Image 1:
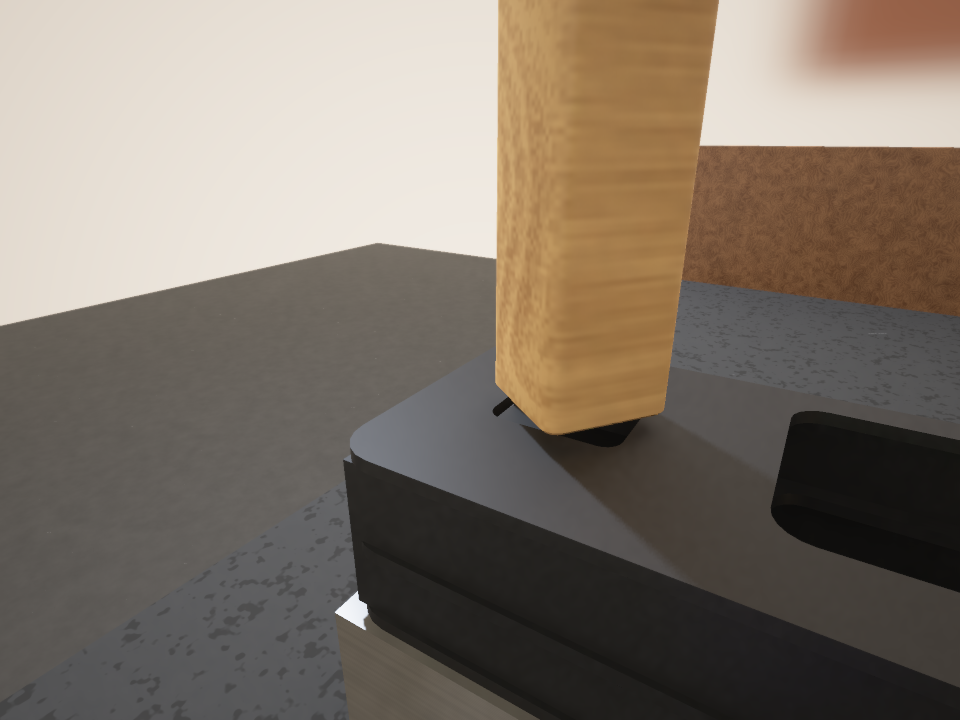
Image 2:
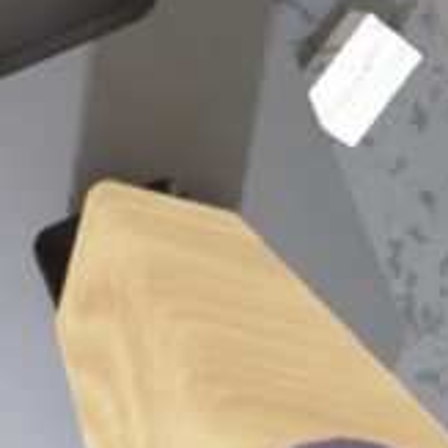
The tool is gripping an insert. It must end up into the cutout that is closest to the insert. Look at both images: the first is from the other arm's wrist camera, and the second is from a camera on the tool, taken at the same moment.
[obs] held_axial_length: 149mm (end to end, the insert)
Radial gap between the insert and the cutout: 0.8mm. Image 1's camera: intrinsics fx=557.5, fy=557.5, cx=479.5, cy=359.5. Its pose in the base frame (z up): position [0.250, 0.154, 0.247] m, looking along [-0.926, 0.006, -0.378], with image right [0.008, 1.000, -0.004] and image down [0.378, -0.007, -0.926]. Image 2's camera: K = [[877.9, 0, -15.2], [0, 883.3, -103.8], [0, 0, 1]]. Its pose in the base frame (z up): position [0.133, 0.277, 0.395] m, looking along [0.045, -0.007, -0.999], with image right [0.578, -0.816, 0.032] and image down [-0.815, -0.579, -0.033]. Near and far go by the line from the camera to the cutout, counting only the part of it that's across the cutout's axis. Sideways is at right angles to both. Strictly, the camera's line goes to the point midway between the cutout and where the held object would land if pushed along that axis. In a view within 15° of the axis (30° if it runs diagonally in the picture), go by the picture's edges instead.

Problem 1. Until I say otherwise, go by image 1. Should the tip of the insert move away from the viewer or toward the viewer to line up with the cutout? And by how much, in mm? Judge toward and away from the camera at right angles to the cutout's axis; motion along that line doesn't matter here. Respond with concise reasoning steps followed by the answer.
Image 1: tip at [575, 397], cutout at [575, 404]
Image 2: tip at [149, 275], cutout at [133, 280]
Let g be the gap along the axis, d the offset away from image 1's camera, and s the offset to the right in image 1
s ≈ 0.0 mm
In image 1 it looks 2.2 mm out along the axis: 0.9 g + 0.44 d = 2.2
In image 2 it looks 4.4 mm across the axis (right is positive): -0.96 d - 0.29 s = 4.4
Solving: g = 4.7 mm, d = -4.6 mm
=> 4.6 mm away
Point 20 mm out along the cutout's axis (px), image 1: [578, 347]
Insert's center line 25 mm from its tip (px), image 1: [580, 323]
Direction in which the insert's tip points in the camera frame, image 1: [0.00, 0.93, 0.38]
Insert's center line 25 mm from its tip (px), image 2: [173, 318]
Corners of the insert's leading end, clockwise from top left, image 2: [95, 180], [242, 218], [204, 370], [56, 332]
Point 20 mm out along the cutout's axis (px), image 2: [150, 314]
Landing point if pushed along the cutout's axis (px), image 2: [146, 268]
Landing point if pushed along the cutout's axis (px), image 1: [574, 410]
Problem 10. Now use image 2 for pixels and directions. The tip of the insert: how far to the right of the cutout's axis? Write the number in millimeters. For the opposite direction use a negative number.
+4.5
